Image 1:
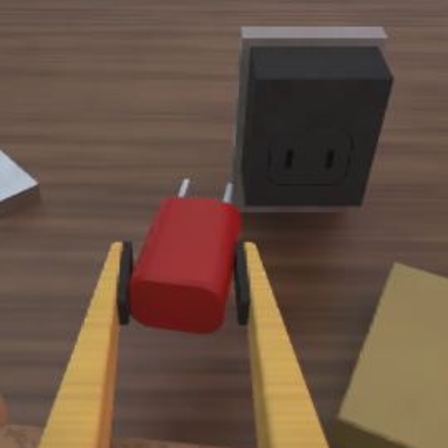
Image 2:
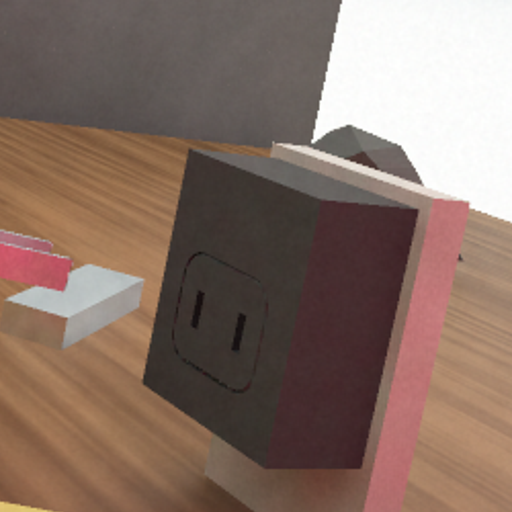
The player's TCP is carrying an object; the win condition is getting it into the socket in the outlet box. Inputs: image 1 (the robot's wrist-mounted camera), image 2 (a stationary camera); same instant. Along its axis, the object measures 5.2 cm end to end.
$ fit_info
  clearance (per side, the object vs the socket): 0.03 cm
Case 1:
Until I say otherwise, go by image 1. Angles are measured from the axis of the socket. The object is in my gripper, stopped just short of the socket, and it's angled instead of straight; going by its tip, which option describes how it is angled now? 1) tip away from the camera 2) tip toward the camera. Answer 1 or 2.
1

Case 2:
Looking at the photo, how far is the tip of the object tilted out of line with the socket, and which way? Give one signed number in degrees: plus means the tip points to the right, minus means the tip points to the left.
9°

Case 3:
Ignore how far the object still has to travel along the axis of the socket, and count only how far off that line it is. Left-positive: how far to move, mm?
-31.3 mm
